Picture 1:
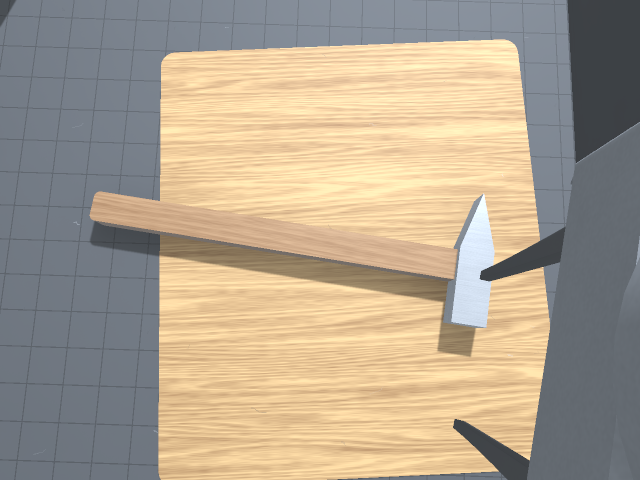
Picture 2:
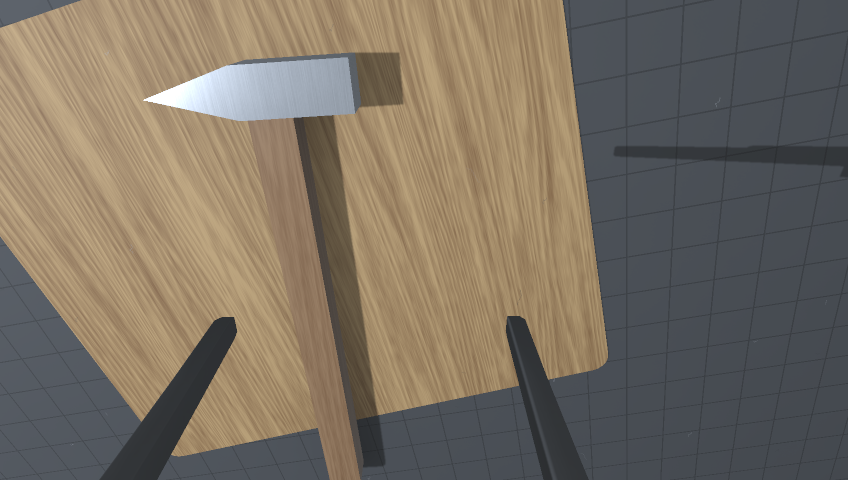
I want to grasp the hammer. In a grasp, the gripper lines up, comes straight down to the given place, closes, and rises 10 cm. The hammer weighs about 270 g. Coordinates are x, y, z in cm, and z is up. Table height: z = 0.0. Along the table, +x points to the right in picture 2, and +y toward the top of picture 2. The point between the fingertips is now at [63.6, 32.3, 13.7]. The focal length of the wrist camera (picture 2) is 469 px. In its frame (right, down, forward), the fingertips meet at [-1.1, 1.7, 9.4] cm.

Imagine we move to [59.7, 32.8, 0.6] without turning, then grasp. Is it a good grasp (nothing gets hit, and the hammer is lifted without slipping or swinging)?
Yes
